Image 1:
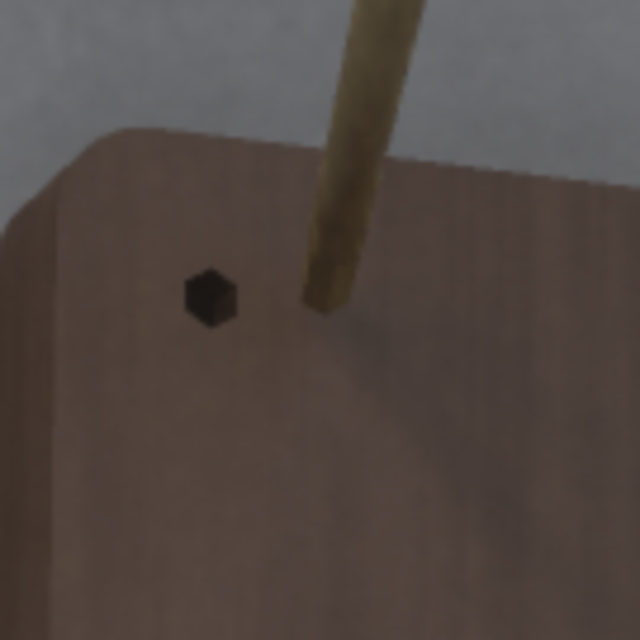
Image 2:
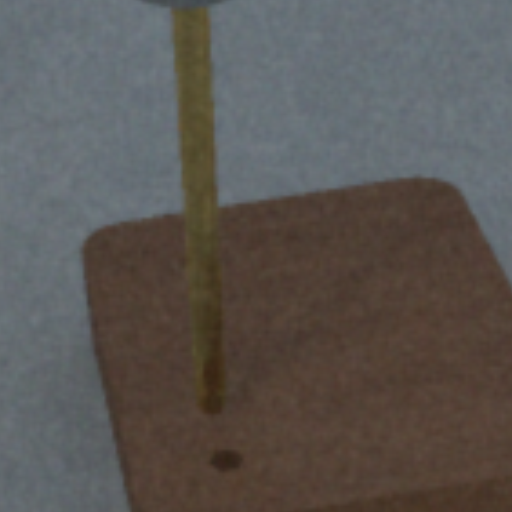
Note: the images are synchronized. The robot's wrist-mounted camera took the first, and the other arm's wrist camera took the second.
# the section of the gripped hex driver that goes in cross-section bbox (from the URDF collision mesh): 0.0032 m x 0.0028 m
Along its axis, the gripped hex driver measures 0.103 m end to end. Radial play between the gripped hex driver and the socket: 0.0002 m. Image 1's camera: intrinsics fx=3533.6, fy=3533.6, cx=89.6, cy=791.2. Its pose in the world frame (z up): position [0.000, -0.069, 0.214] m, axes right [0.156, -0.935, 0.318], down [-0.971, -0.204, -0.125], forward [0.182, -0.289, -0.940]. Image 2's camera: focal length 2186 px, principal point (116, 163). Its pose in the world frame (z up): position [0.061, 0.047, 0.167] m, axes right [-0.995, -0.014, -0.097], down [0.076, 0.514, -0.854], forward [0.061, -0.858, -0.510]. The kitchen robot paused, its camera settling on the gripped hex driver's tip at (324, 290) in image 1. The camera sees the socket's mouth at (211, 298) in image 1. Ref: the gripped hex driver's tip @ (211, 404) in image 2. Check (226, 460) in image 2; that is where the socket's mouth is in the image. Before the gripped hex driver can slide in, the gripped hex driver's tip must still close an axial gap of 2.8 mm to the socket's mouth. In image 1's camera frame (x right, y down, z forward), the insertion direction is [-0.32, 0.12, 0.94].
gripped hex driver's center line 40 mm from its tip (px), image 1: (380, 42)
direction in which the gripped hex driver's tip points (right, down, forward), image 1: [0.00, 0.15, 0.99]
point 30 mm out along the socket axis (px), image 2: (204, 213)
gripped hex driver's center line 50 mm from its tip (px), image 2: (193, 78)
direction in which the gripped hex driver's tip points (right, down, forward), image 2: [0.06, 0.65, 0.76]
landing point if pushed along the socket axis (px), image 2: (213, 425)
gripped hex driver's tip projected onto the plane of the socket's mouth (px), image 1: (306, 302)
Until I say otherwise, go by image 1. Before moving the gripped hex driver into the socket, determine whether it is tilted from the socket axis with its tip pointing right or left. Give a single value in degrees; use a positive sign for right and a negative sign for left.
19
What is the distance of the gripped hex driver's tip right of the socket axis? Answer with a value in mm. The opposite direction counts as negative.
6.0
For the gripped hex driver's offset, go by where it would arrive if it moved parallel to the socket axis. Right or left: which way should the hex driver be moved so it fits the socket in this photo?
left
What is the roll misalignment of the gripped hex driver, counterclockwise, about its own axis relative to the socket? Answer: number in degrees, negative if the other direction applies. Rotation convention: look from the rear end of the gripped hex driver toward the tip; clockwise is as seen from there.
1
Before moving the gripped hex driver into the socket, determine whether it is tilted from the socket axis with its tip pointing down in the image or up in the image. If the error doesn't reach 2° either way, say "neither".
neither
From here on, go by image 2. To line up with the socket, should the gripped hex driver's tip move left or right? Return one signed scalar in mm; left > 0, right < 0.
-1.1
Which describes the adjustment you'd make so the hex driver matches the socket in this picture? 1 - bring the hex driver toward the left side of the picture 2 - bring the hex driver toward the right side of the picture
2
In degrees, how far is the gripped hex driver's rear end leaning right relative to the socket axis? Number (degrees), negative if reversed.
1
